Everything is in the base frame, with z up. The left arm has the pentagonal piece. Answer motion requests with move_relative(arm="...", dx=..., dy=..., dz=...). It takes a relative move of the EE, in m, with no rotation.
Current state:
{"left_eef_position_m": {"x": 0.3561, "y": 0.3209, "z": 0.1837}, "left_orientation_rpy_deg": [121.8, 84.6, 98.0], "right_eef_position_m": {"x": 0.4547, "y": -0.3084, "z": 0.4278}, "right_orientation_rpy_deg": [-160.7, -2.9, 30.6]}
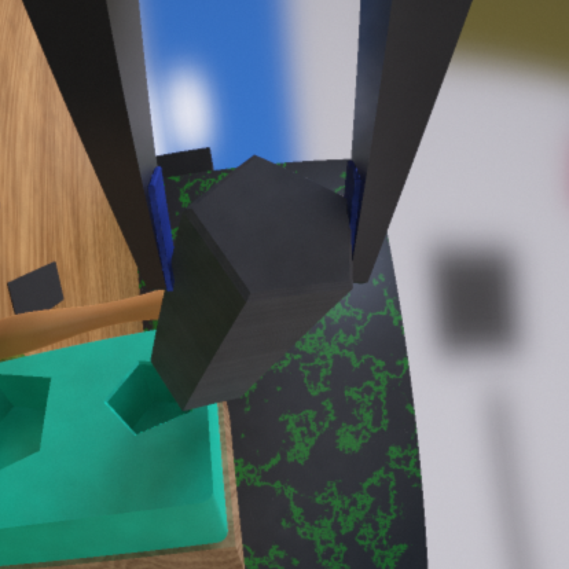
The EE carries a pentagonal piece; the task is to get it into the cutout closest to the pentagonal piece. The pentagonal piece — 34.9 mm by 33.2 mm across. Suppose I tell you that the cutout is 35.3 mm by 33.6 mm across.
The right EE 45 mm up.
move_relative(arm="right", dx=0.0000, dy=0.0000, dz=0.0450)
